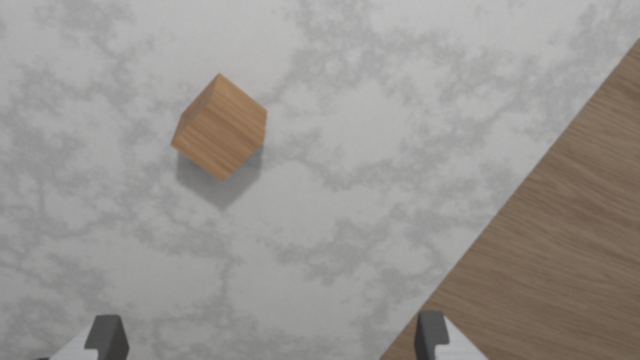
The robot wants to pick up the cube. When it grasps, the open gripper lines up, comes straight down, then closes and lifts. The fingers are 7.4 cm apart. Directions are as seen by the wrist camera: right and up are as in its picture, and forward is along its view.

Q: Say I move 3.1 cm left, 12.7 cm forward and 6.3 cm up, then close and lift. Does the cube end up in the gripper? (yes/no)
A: yes
